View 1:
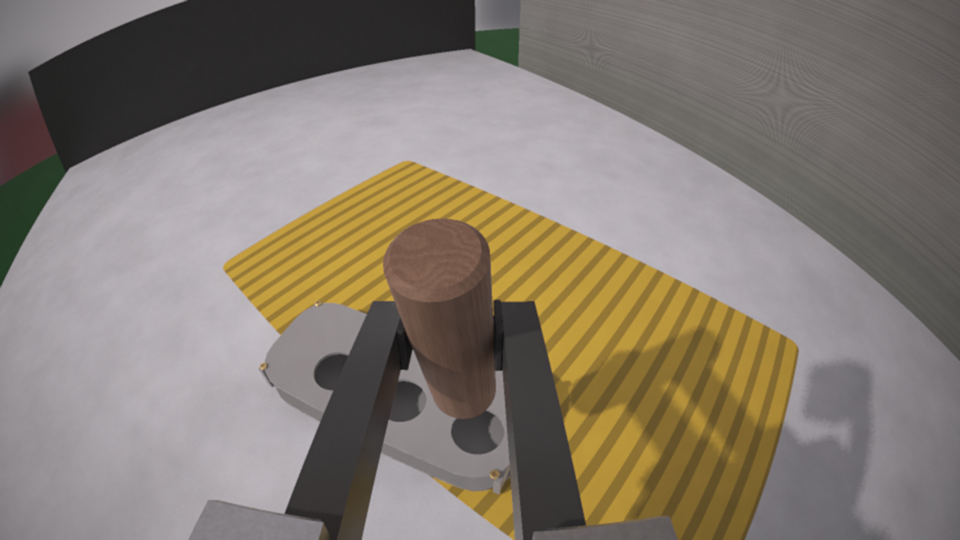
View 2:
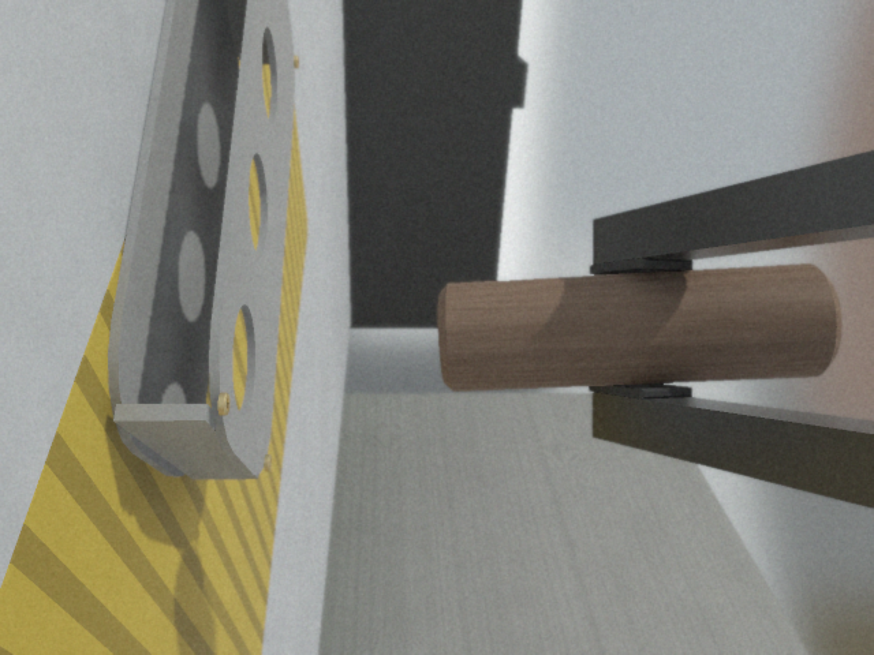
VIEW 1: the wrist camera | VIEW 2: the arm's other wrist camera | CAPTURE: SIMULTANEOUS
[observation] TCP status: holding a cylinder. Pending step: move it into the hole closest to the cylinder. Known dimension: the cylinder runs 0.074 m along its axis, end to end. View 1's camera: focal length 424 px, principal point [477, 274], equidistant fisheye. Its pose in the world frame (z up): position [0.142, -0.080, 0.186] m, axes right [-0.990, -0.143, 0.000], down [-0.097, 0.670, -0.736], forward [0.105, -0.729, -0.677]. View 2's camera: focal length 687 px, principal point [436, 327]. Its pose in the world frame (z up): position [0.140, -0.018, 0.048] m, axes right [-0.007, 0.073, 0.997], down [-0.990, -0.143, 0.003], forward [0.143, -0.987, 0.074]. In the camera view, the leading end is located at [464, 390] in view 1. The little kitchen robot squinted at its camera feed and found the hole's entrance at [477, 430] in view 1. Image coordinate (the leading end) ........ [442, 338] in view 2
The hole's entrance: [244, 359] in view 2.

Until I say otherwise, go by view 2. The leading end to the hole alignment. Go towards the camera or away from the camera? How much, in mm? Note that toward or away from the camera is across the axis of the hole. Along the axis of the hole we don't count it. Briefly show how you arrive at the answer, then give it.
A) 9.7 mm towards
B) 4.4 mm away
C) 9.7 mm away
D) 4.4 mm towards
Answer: View 2: leading end at [442, 338], hole at [244, 359]
View 1: leading end at [464, 390], hole at [477, 430]
Let g be the gap along the axis, d the offset away from view 2's camera, and s the offset downward in view 2
s ≈ -4.6 mm
In view 2 it looks 39.1 mm out along the axis: 0.98 g + 0.2 d = 39.1
In view 1 it looks 14.1 mm out along the axis: 0.44 g + 0.9 d - 0.03 s = 14.1
Solving: g = 40.8 mm, d = -4.4 mm
Answer: B
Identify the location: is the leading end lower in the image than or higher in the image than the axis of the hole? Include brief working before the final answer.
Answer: Leading end at [442, 338], hole at [244, 359]
Gap along the axis ≈ 40.8 mm
Pushed straight in, it lands at [240, 337]
Its miss has a component of 22.3 px up in the image
Scale that way ≈ 4.89 px/mm
Offset = 22.3 / 4.89 = 4.6 mm
Answer: higher
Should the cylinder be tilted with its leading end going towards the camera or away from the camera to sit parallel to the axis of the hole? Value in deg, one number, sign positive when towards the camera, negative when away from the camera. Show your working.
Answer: If it were straight, the cylinder would be seen about 95° from end-on
It's seen about 85° from end-on
Its rear end leans 95 - 85 = 10° towards the camera, so its leading end points away from the camera
Answer: +10
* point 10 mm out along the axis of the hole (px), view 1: [477, 419]
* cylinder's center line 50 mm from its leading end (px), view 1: [447, 314]
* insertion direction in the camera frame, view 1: [0.00, 0.74, 0.68]
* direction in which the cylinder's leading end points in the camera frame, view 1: [0.05, 0.61, 0.79]
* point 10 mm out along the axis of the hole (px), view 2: [293, 359]
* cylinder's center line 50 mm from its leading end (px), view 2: [693, 325]
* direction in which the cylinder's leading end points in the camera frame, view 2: [-0.99, 0.05, 0.10]
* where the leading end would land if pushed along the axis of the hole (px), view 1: [466, 439]
